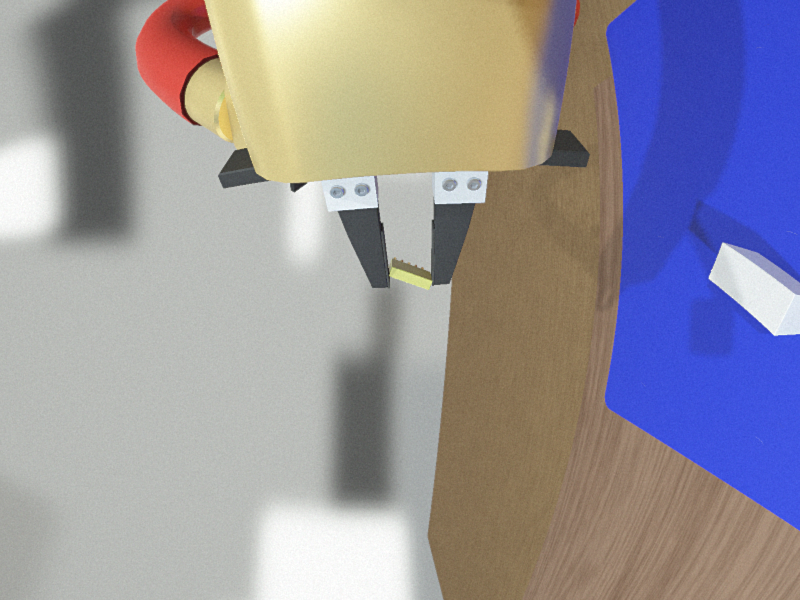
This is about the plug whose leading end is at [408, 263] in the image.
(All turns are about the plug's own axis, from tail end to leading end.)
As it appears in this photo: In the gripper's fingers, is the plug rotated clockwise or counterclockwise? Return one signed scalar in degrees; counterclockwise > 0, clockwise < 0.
-24.2
